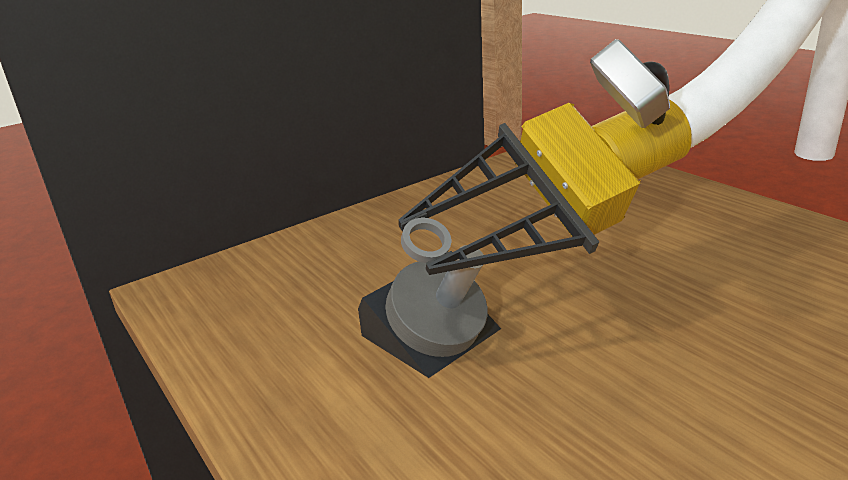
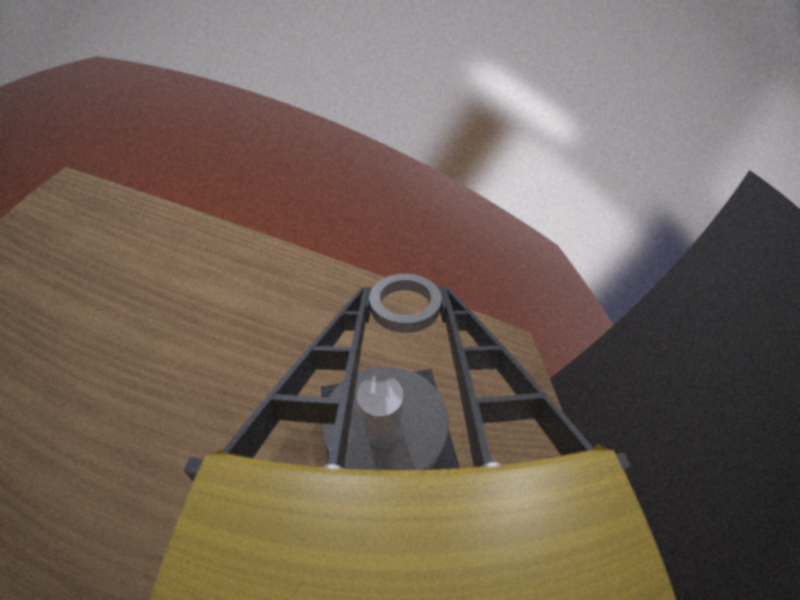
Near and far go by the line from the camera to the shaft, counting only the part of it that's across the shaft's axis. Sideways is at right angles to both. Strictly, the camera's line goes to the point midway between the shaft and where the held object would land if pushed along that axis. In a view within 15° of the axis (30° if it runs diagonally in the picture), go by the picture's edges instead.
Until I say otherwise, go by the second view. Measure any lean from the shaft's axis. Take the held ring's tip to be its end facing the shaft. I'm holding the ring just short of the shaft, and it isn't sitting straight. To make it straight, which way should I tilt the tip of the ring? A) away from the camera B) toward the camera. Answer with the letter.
A

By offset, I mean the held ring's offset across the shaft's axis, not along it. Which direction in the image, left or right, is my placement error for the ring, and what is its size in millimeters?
Right, 14.1 mm

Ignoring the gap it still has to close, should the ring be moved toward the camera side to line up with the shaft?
Yes
